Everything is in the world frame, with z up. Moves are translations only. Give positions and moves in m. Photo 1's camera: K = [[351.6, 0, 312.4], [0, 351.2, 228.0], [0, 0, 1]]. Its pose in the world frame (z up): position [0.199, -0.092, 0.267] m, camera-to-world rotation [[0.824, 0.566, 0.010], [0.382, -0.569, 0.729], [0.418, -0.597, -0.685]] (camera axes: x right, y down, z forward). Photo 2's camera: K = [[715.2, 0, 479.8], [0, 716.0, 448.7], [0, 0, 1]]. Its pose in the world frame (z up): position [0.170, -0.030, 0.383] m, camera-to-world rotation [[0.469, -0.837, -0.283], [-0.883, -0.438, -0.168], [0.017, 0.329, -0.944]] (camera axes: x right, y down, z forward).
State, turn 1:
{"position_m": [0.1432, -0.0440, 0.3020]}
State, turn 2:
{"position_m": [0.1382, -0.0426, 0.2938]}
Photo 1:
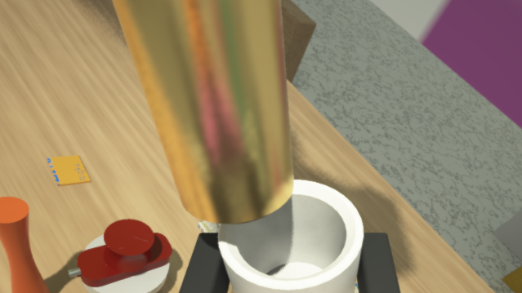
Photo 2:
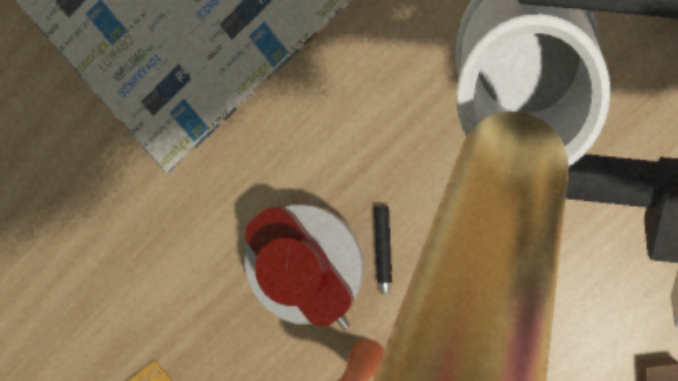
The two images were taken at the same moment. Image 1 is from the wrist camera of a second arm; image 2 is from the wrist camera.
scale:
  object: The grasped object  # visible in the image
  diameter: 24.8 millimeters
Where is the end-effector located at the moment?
[0.1382, -0.0426, 0.2938]
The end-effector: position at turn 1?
[0.1432, -0.0440, 0.3020]
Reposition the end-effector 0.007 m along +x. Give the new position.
[0.1452, -0.0426, 0.2938]
